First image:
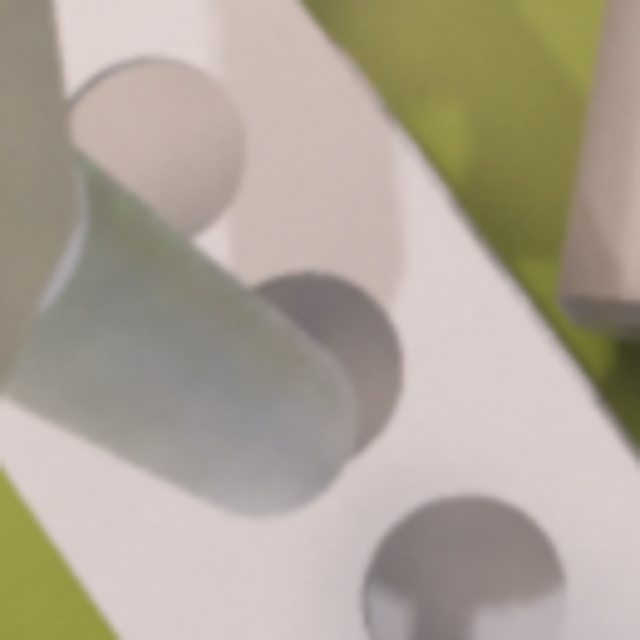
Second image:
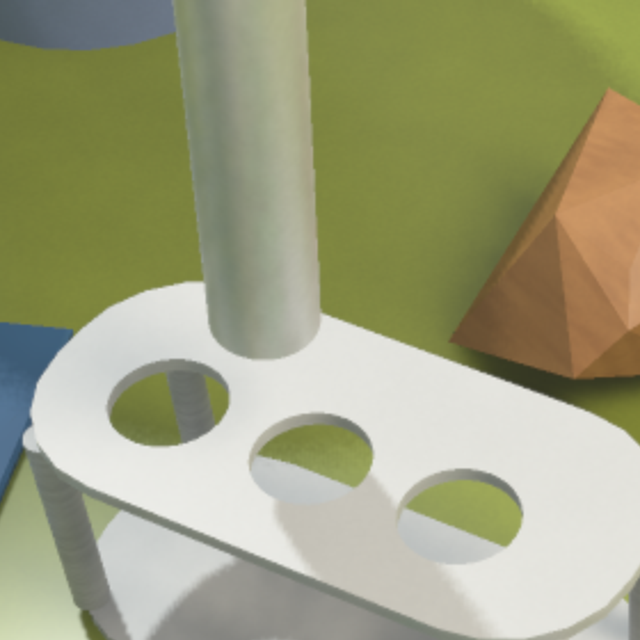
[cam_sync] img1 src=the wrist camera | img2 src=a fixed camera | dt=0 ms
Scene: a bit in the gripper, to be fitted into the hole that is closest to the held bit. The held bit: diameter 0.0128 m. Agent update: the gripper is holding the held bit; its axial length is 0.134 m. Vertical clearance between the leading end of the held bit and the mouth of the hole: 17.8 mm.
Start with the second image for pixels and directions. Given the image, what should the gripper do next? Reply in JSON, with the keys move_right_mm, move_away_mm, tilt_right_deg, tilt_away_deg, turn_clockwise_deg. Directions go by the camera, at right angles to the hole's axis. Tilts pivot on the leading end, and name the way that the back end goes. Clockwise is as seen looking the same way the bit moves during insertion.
{"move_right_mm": 2.6, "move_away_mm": -5.1, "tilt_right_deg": -4, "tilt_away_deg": 4, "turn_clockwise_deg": 0}
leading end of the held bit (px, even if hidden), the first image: [268, 427]
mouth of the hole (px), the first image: [303, 371]
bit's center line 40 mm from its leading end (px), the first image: [81, 304]
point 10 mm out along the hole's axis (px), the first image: [276, 357]
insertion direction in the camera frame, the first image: [0.03, 0.18, 0.98]
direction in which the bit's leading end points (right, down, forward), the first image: [0.07, 0.25, 0.96]
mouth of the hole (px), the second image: [311, 457]
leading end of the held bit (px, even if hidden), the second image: [265, 326]
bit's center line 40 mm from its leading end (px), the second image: [244, 57]
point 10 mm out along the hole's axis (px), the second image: [301, 400]
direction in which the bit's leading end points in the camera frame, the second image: [-0.11, 0.60, 0.79]
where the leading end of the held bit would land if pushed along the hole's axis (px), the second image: [284, 430]
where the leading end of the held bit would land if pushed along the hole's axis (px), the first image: [319, 447]
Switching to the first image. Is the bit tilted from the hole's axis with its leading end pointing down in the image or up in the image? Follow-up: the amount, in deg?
down, 5°
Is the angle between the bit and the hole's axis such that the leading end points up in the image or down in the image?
down
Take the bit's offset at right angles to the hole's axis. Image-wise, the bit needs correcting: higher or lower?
Higher
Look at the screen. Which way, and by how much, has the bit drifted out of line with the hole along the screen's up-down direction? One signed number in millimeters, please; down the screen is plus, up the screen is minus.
+5.6 mm
